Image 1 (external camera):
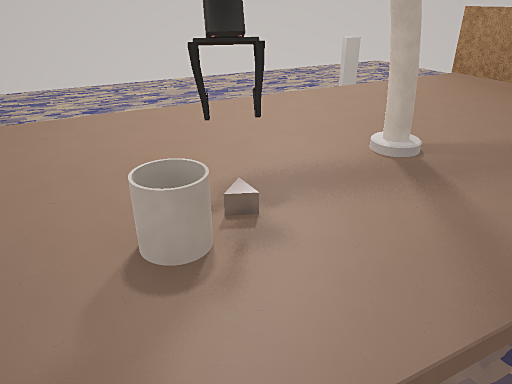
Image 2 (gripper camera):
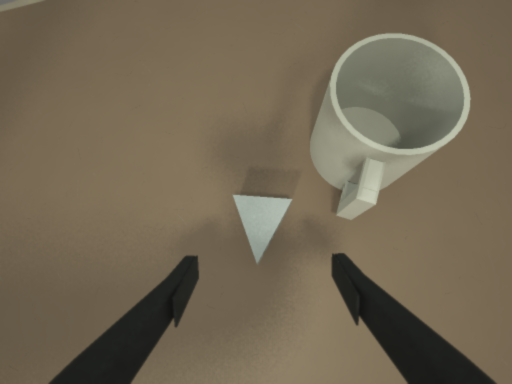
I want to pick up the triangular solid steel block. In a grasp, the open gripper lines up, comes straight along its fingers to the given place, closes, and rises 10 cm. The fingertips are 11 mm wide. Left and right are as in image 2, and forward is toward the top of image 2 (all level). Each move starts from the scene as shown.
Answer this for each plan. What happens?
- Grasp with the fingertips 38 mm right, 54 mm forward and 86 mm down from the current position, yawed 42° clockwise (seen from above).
A finger hits the mug on the way in.
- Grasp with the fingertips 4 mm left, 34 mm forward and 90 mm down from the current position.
It's held firmly, and lifts cleanly.
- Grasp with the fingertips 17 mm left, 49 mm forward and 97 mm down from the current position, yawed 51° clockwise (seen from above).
A finger hits the triangular solid steel block on the way in.
